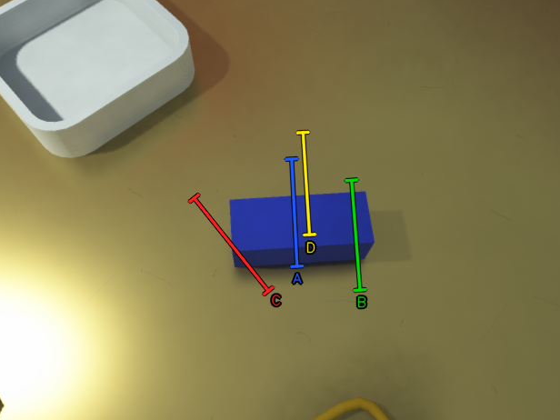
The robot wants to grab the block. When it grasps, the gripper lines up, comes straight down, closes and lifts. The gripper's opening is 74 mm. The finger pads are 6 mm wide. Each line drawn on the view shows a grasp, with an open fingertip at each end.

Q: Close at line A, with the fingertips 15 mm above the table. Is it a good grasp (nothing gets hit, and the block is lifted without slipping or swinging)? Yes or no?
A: Yes
